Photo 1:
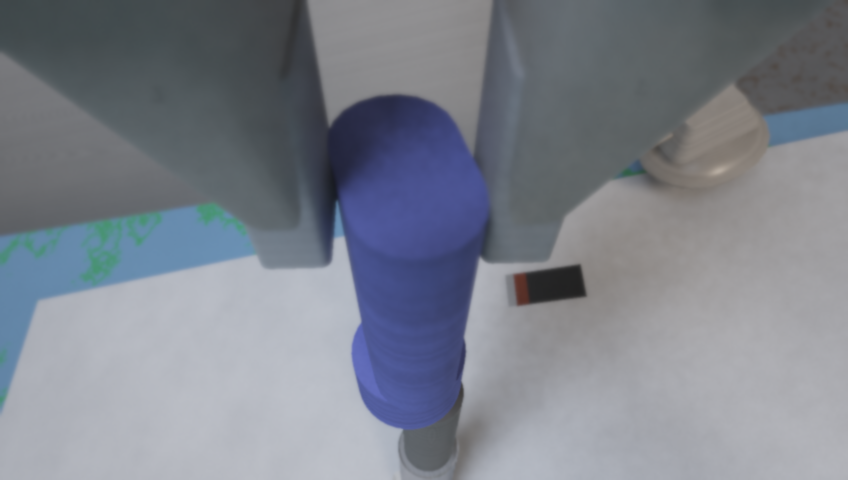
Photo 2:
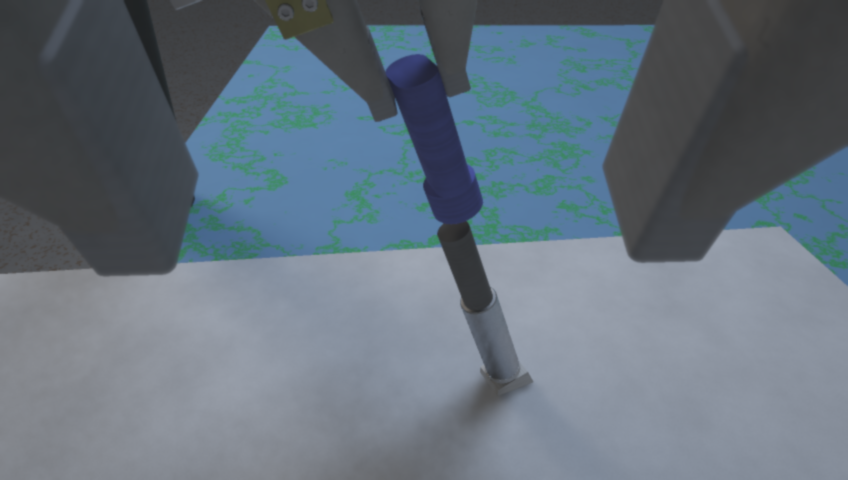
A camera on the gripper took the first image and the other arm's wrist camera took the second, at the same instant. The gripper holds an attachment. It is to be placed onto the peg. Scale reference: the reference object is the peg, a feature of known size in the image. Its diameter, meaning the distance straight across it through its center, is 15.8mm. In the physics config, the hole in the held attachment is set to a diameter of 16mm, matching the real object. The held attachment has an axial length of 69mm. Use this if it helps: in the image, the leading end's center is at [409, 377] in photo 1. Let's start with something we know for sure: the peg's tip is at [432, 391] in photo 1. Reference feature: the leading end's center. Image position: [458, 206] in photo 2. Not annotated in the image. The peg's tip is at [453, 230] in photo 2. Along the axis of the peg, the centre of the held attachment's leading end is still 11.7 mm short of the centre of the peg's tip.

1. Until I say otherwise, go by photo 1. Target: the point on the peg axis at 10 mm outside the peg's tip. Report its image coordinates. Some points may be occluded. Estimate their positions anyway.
[433, 376]

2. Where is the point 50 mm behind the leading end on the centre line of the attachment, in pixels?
[406, 254]

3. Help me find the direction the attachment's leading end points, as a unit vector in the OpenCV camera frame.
[-0.01, 0.58, 0.81]

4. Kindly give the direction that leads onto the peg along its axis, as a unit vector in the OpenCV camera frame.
[-0.01, 0.58, 0.81]

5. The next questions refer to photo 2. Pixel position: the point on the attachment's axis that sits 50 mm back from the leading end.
[426, 113]

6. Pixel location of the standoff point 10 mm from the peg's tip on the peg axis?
[447, 214]

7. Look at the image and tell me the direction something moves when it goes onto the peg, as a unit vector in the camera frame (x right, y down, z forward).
[0.29, 0.70, 0.65]

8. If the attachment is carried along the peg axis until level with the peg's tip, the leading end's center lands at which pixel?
[464, 225]

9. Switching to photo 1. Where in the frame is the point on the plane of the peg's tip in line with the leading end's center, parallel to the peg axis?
[409, 395]

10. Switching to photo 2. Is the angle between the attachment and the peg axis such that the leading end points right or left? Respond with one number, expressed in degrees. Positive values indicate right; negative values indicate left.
0

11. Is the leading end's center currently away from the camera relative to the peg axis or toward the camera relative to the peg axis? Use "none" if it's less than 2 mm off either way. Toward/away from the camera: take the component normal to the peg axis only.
none

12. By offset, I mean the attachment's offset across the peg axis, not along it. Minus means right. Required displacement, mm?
6 mm

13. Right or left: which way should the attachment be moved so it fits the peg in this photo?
left
